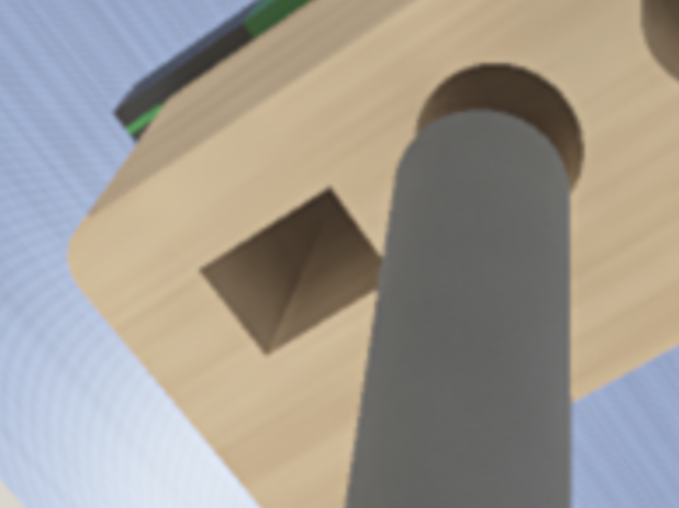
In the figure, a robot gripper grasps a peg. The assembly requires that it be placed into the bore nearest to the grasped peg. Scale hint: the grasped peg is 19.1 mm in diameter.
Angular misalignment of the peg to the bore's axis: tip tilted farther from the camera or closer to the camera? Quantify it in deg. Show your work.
If it were straight, the peg would be seen about 22° from end-on
It's seen about 26° from end-on
Its rear end leans 26 - 22 = 4° farther from the camera, so its tip points closer to the camera
Answer: closer, 4°

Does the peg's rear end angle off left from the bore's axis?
no
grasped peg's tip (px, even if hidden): [482, 188]
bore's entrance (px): [498, 149]
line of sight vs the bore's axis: 20°
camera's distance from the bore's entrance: 21.8 cm
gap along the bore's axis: 10.9 mm
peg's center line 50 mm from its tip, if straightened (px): [425, 400]
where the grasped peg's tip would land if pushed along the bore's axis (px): [491, 152]
